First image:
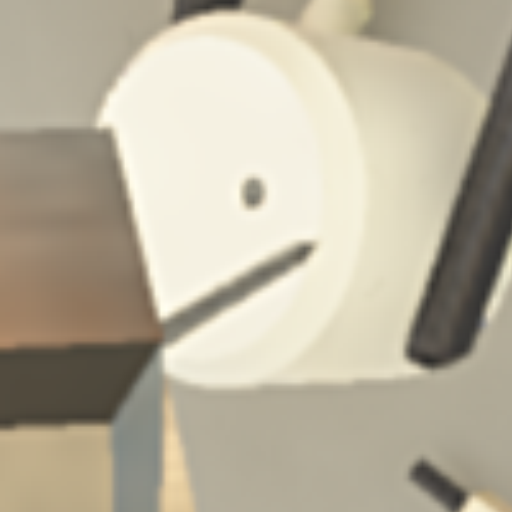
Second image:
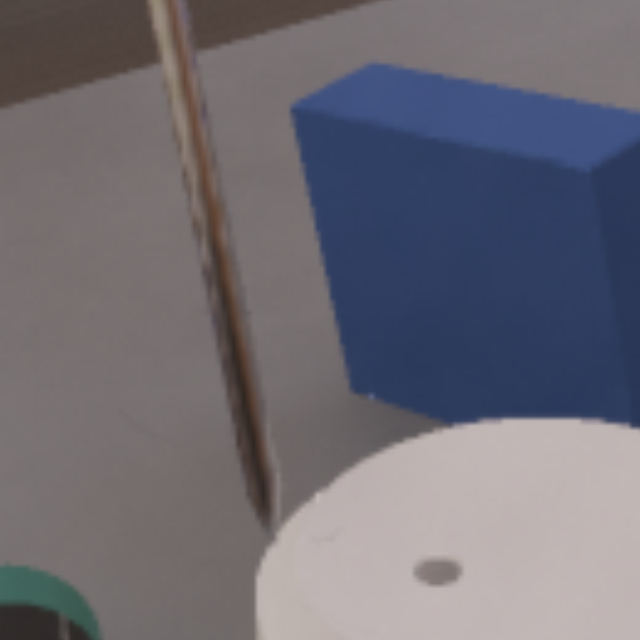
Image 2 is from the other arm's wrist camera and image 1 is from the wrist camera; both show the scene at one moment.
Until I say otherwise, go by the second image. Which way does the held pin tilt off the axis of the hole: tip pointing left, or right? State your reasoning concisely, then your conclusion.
Tip at x=274, y=544
20 mm back along its center line: x=206, y=200
If it were straight, that would be at x=261, y=222
The difference has a component of 60.2 px left
At about 18.11 px/mm, that's 60.2 / 18.11 = 3.3 mm
Its back end leans asin(3.3 / 20) = 9° that way, so its tip points right
Final answer: Right

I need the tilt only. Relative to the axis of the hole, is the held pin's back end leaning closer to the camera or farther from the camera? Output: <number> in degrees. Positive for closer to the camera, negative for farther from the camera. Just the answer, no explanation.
-19

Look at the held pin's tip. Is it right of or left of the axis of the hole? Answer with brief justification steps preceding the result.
Tip at x=274, y=544, hole at x=438, y=569
Gap along the axis ≈ 1.4 mm
Pushed straight in, it lands at x=275, y=566
Its miss has a component of 163.0 px left
Scale that way ≈ 17.57 px/mm
Offset = 163.0 / 17.57 = 9.3 mm
Final answer: Left
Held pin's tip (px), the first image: x=318, y=240
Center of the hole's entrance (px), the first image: x=251, y=192
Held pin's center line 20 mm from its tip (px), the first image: x=165, y=332
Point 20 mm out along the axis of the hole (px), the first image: x=76, y=180
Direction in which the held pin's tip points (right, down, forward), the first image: [0.66, -0.48, 0.58]
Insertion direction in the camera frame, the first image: [0.75, -0.13, 0.65]
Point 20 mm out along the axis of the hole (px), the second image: x=433, y=249
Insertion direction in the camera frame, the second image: [0.00, 0.96, 0.30]
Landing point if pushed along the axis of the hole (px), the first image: x=329, y=241

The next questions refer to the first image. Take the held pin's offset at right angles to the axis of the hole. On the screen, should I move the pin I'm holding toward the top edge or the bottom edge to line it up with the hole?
top

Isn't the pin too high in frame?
No

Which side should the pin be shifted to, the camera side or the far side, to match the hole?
The far side, 8.6 mm.

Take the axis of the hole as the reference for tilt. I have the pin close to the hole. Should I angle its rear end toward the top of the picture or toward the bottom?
Top

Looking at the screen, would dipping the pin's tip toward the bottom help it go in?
Yes
